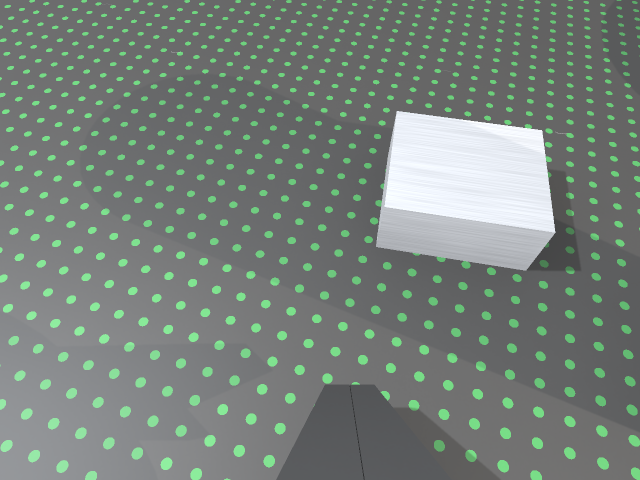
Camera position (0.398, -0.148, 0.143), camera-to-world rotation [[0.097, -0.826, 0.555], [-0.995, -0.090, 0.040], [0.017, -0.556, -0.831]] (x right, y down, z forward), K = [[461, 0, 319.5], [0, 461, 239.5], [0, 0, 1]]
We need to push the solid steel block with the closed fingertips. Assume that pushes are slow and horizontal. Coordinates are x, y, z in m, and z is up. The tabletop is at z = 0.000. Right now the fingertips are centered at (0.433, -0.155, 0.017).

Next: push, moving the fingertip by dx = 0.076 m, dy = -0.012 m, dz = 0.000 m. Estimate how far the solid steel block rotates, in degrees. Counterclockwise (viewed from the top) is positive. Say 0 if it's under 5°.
-20
